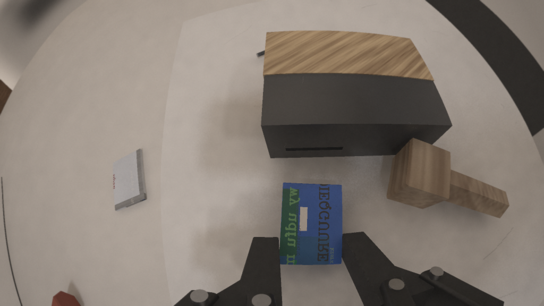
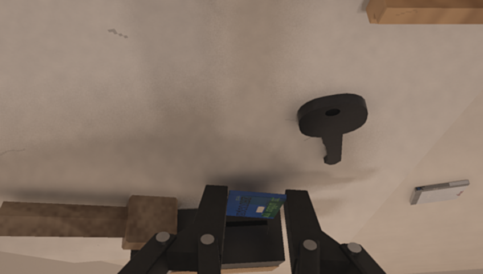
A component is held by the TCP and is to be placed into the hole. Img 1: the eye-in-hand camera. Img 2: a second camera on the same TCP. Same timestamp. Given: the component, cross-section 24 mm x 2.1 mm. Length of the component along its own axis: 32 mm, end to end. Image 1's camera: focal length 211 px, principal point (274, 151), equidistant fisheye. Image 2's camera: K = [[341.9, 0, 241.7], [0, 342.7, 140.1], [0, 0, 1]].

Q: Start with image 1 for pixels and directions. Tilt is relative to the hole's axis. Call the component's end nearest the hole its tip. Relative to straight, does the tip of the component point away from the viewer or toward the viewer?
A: toward
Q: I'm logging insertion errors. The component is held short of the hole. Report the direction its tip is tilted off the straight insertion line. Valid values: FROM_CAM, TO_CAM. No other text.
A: TO_CAM
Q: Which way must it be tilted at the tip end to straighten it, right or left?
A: left
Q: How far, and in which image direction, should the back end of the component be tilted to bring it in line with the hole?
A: 2° to the right
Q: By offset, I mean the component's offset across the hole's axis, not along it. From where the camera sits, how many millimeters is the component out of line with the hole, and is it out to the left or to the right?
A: 2 mm, to the left
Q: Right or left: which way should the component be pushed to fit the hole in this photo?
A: It should be pushed to the right.
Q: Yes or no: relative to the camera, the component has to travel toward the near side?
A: Yes
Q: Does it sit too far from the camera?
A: Yes.
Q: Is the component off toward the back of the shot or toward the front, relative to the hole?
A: Toward the back
